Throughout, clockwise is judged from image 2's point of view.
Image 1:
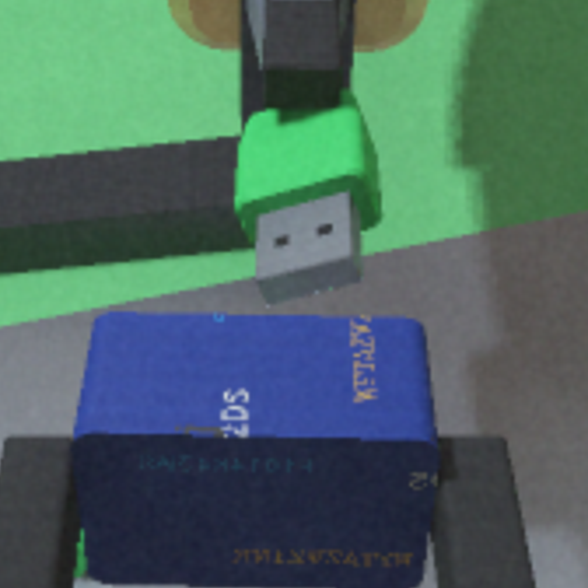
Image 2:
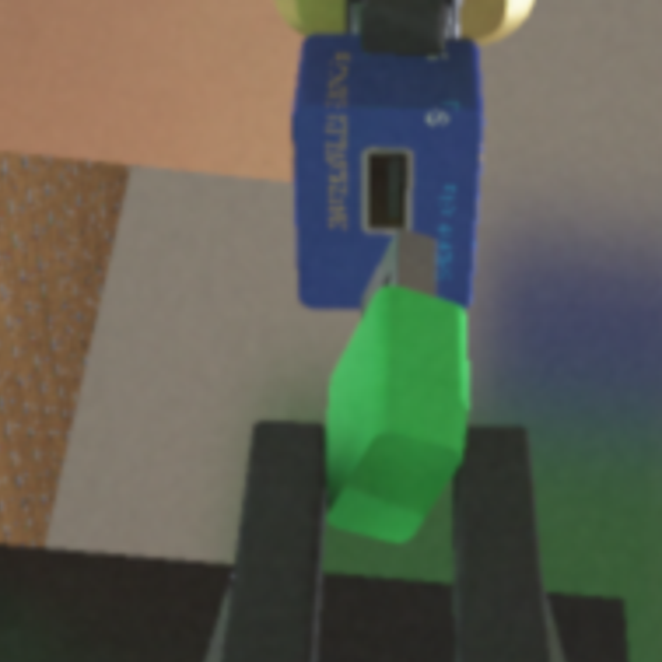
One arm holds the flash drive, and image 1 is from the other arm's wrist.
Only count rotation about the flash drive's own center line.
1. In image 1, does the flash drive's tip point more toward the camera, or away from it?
toward
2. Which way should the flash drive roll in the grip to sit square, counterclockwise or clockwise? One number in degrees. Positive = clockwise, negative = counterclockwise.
-21
